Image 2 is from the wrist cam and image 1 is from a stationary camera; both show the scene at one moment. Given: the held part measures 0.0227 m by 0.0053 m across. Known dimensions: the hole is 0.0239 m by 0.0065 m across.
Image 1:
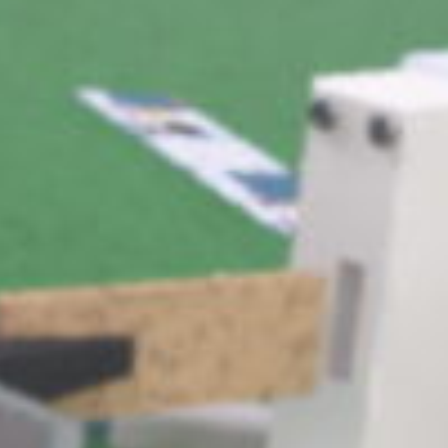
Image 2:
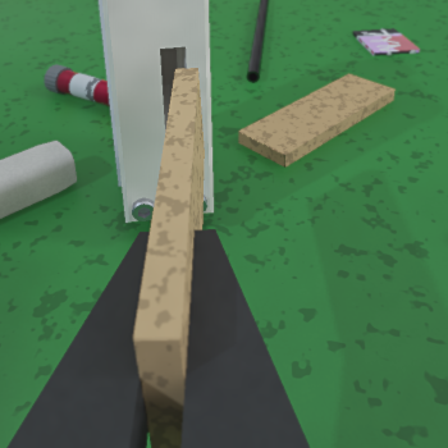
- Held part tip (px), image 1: [314, 331]
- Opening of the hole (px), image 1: [344, 321]
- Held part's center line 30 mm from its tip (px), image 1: [186, 344]
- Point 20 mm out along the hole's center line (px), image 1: [275, 333]
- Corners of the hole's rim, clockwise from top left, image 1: [339, 256], [365, 265], [349, 386], [324, 377]
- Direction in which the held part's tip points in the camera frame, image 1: [0.77, -0.07, 0.64]
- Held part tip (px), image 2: [190, 111]
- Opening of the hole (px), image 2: [175, 90]
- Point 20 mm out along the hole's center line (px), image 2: [184, 129]
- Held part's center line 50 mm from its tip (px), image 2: [177, 267]
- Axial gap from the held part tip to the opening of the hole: 11.8 mm
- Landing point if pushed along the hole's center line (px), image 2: [184, 89]
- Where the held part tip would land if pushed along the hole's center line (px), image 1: [354, 324]
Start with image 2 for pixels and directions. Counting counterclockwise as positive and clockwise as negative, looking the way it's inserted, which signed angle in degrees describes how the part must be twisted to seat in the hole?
-2°
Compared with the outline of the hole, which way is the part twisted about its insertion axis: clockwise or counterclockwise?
It's twisted counterclockwise.
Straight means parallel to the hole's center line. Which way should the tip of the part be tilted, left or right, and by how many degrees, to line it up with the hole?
Left, 9 degrees
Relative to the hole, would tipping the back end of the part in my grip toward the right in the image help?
Yes
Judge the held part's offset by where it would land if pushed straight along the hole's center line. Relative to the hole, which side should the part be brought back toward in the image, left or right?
Left
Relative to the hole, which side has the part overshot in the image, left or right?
Right
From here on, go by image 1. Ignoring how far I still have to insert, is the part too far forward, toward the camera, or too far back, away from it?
It's too far forward.
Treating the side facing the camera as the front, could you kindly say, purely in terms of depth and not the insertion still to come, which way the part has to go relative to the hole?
Toward the back
